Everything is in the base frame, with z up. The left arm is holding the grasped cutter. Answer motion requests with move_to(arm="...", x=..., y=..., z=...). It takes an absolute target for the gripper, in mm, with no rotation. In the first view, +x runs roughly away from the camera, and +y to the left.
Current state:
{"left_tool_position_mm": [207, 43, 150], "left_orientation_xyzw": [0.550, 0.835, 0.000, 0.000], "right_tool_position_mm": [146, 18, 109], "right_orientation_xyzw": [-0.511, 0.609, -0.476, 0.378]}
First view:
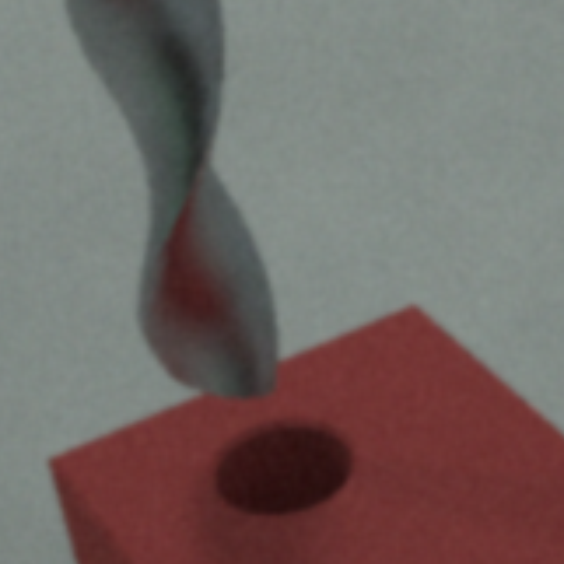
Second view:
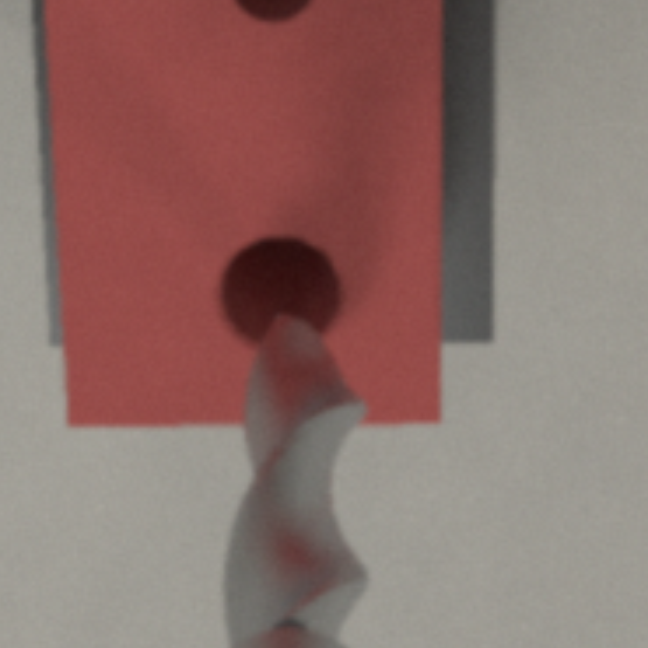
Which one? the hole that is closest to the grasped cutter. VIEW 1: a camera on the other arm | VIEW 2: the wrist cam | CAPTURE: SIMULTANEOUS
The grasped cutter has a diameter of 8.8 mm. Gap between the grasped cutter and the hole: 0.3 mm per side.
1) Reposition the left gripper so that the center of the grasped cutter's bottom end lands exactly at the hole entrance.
move_to(arm="left", x=206, y=40, z=143)
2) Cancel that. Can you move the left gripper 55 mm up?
move_to(arm="left", x=207, y=43, z=205)
